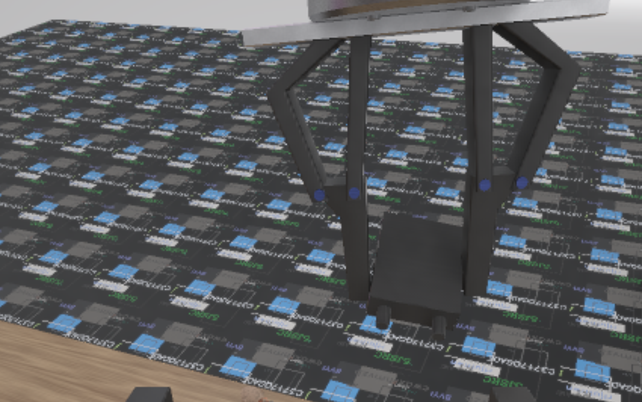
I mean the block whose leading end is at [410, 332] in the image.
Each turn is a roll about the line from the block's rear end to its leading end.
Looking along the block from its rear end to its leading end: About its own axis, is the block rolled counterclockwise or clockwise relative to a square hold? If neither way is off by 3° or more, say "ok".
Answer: counterclockwise
